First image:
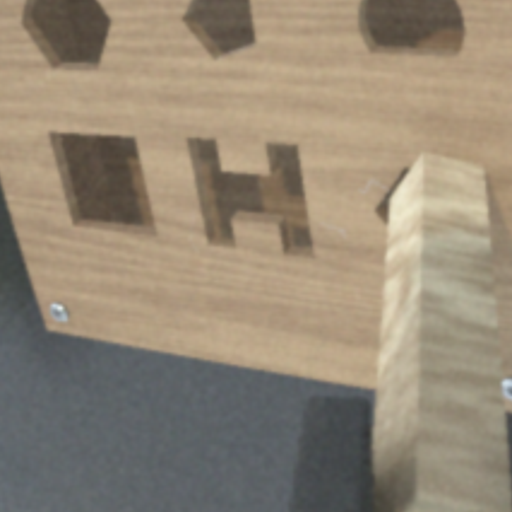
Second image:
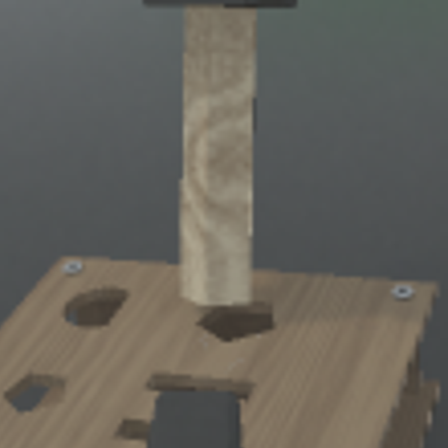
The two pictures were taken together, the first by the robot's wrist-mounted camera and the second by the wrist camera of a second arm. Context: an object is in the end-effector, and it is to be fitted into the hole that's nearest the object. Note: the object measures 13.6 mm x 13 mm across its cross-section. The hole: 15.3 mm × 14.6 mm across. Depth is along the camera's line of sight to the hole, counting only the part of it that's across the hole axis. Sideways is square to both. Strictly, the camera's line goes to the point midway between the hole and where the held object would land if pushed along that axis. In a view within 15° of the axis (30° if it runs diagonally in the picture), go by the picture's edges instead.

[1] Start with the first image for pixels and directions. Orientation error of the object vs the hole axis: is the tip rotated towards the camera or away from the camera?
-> Away
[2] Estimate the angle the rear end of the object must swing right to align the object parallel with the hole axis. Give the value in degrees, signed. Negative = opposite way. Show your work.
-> Tip at (442, 195)
50 mm back along its center line: (446, 447)
If it were straight, that would be at (284, 431)
The difference has a component of 140.8 px right
At about 10.14 px/mm, that's 140.8 / 10.14 = 13.9 mm
Its rear end leans asin(13.9 / 50) = 16° that way, so its tip points left
Answer: -16
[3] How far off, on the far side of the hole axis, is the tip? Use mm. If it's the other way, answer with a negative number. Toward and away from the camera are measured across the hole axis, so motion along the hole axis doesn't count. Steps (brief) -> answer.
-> The first image: tip at (442, 195), hole at (426, 216)
The second image: tip at (219, 297), hole at (238, 319)
Let g be the gap along the axis, d the offset away from the first image's camera, and s the offset to the right in the first image
s ≈ 0.3 mm
In the first image it looks -3.6 mm out along the axis: 0.58 g + 0.81 d = -3.6
In the second image it looks 4.5 mm out along the axis: 0.85 g - 0.43 d + 0.3 s = 4.5
Solving: g = 2.2 mm, d = -6.0 mm
Answer: -6.0
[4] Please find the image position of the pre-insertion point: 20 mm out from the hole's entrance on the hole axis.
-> (374, 292)
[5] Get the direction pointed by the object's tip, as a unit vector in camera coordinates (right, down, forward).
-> [0.00, -0.58, 0.81]
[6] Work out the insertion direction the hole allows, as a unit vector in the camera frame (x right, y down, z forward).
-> [0.33, -0.56, 0.76]
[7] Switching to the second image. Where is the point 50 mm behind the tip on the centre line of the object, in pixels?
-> (223, 30)
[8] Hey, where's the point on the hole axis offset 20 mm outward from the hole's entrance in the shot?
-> (227, 224)
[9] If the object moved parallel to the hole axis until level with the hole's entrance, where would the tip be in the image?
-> (220, 307)
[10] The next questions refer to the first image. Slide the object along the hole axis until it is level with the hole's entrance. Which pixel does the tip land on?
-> (447, 188)
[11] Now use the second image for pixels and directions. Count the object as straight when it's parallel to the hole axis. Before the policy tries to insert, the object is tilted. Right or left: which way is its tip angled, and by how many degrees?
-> Left, 8 degrees
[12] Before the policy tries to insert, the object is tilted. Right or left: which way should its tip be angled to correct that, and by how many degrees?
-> Right, 8 degrees
